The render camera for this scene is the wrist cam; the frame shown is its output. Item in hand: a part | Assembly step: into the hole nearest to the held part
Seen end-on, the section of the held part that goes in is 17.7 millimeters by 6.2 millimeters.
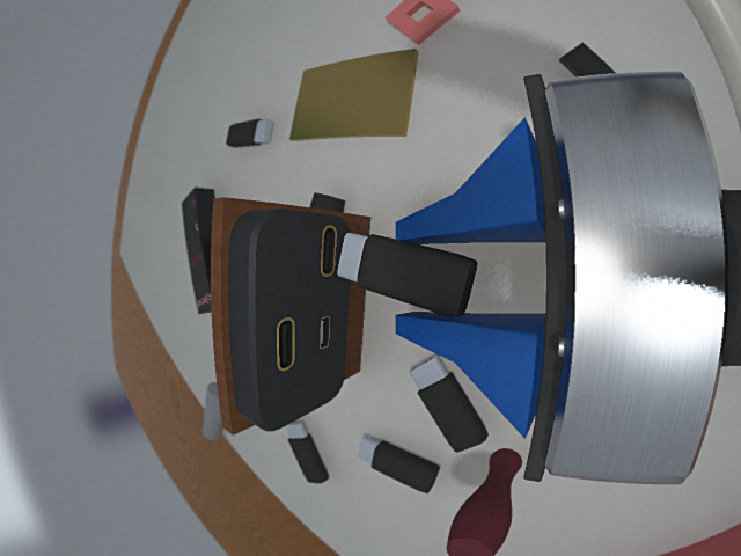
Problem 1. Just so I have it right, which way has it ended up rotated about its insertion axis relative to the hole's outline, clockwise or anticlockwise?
Clockwise
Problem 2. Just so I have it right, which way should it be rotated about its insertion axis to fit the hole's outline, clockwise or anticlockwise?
Anticlockwise
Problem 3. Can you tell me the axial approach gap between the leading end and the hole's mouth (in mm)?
4.8 mm
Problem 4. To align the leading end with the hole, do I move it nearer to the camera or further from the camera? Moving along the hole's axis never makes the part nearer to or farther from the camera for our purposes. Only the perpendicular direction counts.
nearer
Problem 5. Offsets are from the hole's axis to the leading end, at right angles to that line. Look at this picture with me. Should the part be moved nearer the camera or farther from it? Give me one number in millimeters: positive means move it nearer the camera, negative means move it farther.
+4.5 mm
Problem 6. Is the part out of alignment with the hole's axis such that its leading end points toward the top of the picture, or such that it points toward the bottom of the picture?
up
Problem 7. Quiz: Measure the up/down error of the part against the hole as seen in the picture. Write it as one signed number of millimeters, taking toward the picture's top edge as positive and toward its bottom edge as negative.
-0.7 mm
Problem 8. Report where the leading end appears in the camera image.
(345, 254)
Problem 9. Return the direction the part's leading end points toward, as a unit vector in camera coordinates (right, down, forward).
[-0.82, -0.25, 0.51]
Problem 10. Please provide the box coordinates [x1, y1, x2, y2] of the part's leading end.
[337, 232, 353, 276]
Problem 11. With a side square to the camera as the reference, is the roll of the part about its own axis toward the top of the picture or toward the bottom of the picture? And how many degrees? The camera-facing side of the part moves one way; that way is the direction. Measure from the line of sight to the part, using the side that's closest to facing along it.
down, 6°
